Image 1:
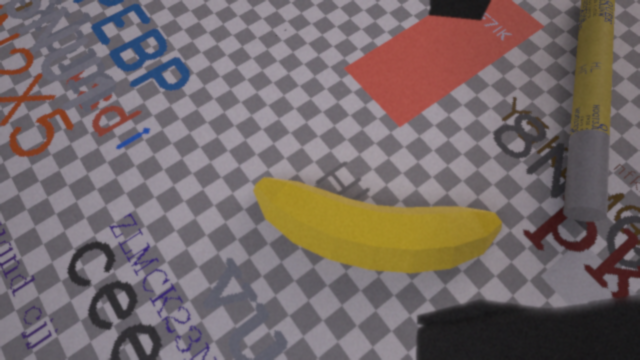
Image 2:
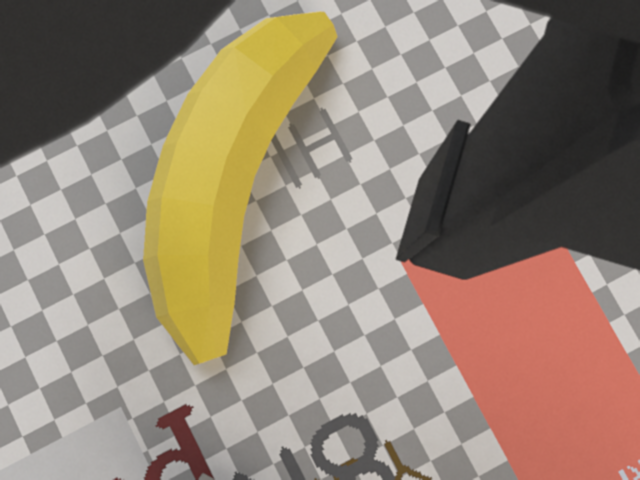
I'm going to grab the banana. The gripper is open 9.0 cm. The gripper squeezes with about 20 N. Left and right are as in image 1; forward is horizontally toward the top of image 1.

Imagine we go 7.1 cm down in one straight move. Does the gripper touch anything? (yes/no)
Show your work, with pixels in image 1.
Path of the gripper's tip: [453, 145] to [402, 219]
Height above the table: 8.1 cm to 1.0 cm
Nothing is in the way.
Answer: no
